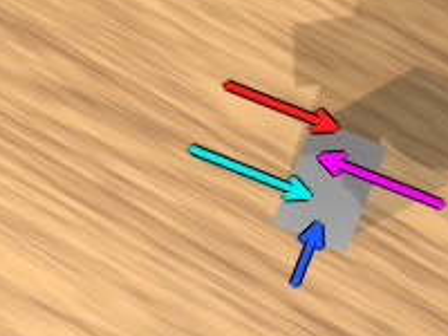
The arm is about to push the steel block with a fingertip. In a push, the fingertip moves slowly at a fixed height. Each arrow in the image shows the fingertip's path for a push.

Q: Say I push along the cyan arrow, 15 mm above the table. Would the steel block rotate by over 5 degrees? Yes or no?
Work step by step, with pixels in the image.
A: The push goes from (192, 149) to (306, 194).
In the image, it goes mostly right.
The center of mass is at (329, 183).
The push's line passes below the center of mass.
Pushing right, below the center of mass, turns it counterclockwise.
Answer: Yes
